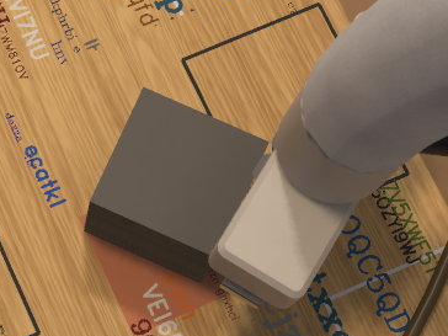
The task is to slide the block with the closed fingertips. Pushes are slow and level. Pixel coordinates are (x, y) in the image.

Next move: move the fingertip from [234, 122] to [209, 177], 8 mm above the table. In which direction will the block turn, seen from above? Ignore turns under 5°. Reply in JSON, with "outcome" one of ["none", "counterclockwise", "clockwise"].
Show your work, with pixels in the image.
In the image, it goes mostly down.
The center of mass is at [172, 188]. Projected to the push's height, it's at [167, 199].
The push's line passes right of the center of mass.
Pushing down, right of the center of mass, turns it clockwise.
Answer: {"outcome": "clockwise"}
